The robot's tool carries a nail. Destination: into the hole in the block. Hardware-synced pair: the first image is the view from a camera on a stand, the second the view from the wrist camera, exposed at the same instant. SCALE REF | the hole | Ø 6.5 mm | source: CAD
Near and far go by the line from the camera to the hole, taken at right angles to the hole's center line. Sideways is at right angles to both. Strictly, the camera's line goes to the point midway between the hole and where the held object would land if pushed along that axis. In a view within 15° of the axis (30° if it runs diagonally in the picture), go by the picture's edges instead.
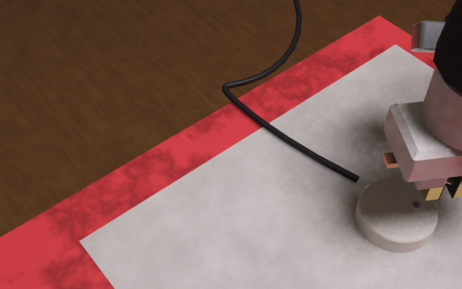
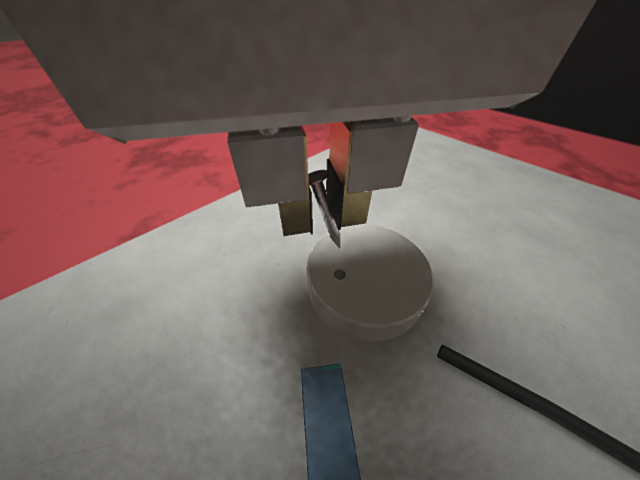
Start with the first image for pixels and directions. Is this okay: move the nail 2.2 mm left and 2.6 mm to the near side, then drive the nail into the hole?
Not yet. That move goes the wrong way. Tilt the nail's top 21° left, pivoting on its tip. Move the nail 2.2 mm left and 2.6 mm to the far side. Then push it straight in.
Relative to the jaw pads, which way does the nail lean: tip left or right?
left
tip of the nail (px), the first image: (422, 195)
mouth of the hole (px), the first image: (416, 204)
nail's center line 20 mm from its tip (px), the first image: (436, 186)
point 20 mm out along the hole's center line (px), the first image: (421, 190)
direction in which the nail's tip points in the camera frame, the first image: [-0.29, 0.46, 0.84]
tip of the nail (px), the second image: (339, 247)
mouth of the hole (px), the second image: (339, 273)
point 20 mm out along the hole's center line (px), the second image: (342, 248)
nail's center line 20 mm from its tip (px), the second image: (327, 214)
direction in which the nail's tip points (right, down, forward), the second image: [0.31, 0.76, 0.57]
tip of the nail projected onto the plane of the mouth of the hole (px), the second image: (337, 268)
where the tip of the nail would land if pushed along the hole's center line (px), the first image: (418, 207)
